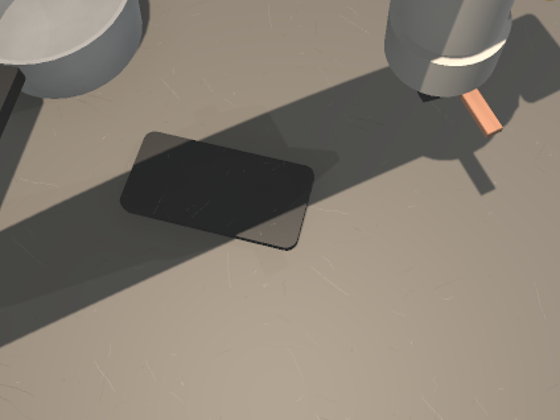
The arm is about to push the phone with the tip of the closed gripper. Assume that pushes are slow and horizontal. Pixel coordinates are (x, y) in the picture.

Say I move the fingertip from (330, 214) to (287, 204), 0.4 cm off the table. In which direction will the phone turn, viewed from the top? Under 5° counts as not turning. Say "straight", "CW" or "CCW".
straight
